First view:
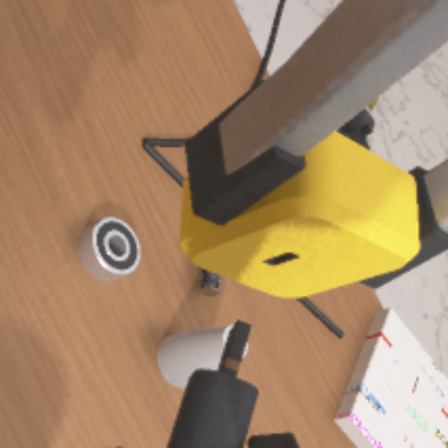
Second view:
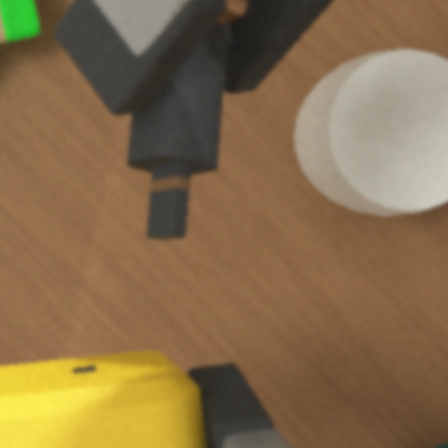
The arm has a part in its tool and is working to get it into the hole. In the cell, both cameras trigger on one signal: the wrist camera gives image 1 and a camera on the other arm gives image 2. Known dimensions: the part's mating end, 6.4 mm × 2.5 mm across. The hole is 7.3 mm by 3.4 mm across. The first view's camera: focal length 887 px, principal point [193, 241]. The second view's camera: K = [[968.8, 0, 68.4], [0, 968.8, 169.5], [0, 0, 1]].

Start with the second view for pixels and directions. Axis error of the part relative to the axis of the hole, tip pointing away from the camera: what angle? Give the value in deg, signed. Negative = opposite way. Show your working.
If it were straight, the part would be seen about 90° from end-on
It's seen about 98° from end-on
Its rear end leans 98 - 90 = 8° farther from the camera, so its tip points closer to the camera
Answer: -8
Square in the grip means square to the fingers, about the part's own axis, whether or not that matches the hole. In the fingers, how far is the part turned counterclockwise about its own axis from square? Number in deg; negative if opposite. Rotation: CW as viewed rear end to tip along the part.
-12
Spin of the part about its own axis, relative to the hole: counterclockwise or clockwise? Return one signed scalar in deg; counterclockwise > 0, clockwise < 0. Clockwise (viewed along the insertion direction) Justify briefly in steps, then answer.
Across its tip, its midline runs from [158, 236] to [172, 239]
Matched to the hole, that would run from [156, 237] to [174, 238]
So it's rolled about 31° counterclockwise
Answer: +31
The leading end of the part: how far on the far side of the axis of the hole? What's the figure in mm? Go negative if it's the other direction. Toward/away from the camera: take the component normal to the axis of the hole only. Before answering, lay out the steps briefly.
The second view: tip at [165, 238], hole at [84, 369]
The first view: tip at [240, 327], hole at [281, 259]
Let g be the gap along the axis, d the offset away from the second view's camera, and s the offset to the right in the second view
s ≈ 13.6 mm
In the second view it looks 16.8 mm out along the axis: 0.99 g + 0.13 d - 0.01 s = 16.8
In the first view it looks -6.6 mm across the axis (right is positive): -0.77 d - 0.64 s = -6.6
Solving: g = 17.5 mm, d = -2.7 mm
Answer: -2.7
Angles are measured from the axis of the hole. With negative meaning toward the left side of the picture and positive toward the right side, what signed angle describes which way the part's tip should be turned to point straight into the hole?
+12°
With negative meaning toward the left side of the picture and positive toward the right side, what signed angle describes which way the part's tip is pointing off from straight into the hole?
-12°
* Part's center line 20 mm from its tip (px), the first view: [206, 442]
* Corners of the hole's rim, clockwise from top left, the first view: [260, 261], [289, 251], [302, 256], [273, 266]
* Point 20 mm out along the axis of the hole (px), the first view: [280, 363]
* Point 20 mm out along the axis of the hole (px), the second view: [68, 230]
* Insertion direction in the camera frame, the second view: [0.11, 0.99, -0.07]
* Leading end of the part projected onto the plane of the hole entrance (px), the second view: [180, 361]
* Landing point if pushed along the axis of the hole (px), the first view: [243, 231]
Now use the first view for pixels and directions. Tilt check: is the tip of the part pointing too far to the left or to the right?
right
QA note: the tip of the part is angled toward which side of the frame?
Right
